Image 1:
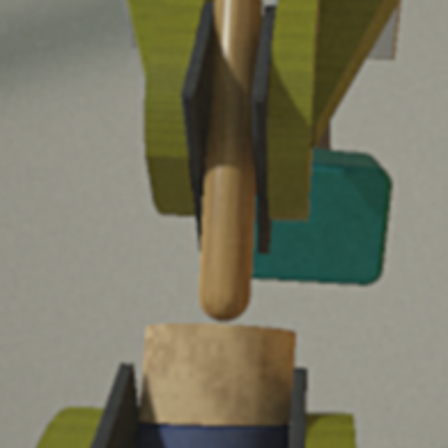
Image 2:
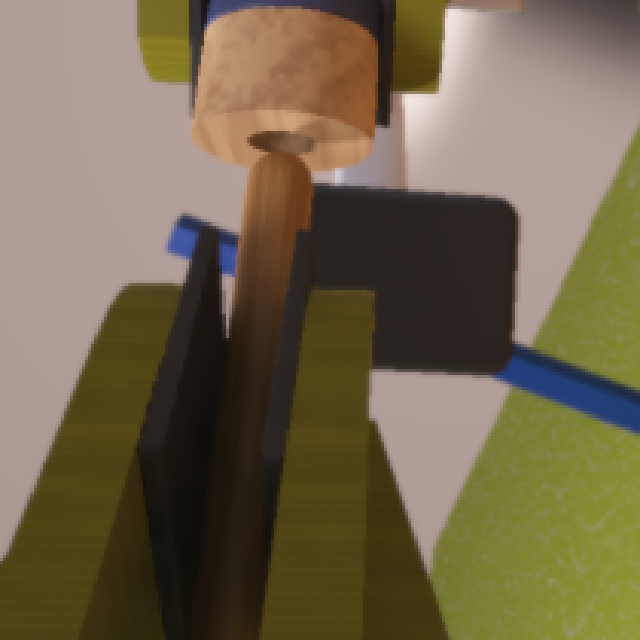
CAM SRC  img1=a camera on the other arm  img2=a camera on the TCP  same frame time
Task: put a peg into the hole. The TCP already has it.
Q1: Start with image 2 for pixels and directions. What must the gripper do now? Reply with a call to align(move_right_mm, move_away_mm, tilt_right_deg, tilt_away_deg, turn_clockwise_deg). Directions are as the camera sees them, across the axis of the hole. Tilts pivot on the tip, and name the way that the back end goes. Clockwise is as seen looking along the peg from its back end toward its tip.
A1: align(-0.1, 0.0, 1, 0, 0)
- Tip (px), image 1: [223, 321]
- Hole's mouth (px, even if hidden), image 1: [222, 330]
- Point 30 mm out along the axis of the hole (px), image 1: [240, 36]
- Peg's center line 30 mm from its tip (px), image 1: [238, 29]
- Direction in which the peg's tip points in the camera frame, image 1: [-0.01, 0.98, -0.22]
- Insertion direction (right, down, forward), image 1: [-0.02, 0.97, -0.22]
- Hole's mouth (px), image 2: [283, 143]
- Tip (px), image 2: [283, 153]
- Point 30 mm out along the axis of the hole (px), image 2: [238, 589]
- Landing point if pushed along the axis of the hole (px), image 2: [284, 143]
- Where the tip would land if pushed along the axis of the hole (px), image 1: [223, 330]
